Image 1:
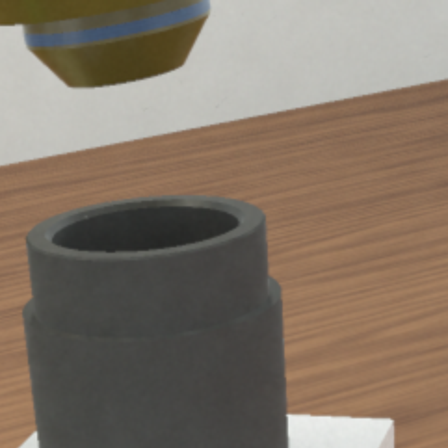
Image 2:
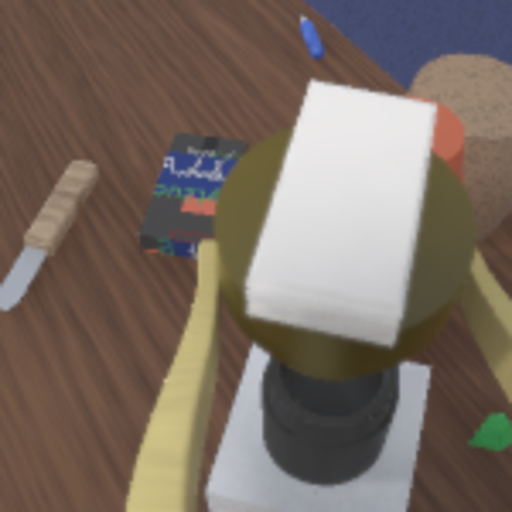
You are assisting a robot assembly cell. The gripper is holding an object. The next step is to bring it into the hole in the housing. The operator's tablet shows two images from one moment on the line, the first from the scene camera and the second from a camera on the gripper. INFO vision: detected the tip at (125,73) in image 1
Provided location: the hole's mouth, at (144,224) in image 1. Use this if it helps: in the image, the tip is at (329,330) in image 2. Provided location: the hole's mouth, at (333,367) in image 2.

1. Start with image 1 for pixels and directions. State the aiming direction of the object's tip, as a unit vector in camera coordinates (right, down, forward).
[0.18, 0.89, 0.41]

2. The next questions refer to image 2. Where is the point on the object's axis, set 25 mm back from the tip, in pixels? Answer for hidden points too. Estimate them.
(336,286)

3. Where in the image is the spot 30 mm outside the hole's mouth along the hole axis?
(341,314)

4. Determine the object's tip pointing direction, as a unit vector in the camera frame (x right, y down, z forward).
[-0.01, 0.65, 0.76]

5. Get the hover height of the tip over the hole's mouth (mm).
24.0

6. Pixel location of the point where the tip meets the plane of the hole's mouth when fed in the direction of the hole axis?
(324,371)

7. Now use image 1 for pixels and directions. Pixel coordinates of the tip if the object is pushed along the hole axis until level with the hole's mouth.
(138,220)

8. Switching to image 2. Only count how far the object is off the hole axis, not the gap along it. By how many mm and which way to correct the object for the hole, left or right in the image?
2.6 mm right

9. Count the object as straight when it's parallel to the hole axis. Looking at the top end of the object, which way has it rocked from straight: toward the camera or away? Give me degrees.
Toward the camera, 5°

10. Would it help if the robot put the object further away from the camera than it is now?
Yes
